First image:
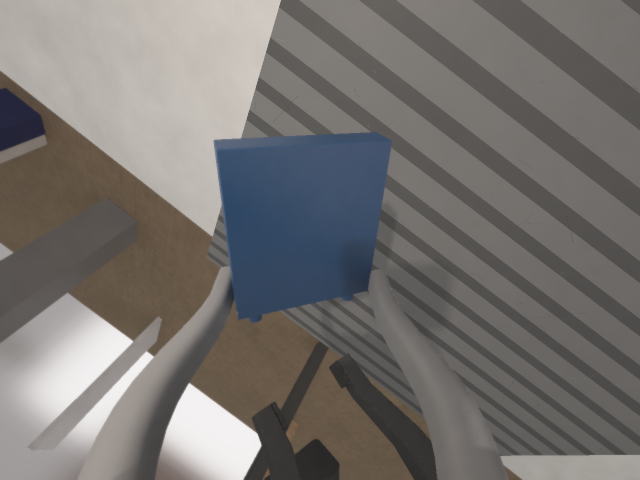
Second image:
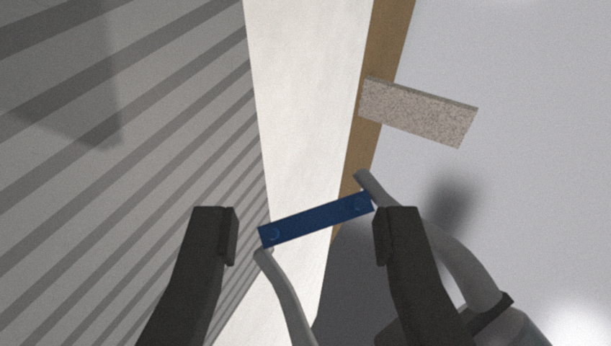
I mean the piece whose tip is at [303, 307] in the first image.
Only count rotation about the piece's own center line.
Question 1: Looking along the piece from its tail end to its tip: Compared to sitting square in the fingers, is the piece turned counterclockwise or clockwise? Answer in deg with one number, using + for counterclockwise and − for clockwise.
+18.7
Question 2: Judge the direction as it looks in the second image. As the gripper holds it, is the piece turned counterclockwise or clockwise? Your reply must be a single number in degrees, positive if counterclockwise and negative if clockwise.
-18.7
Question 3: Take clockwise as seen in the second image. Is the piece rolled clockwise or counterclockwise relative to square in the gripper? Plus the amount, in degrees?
18.7° clockwise
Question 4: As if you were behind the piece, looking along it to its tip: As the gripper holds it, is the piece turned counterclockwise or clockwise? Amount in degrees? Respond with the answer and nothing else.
18.7° counterclockwise
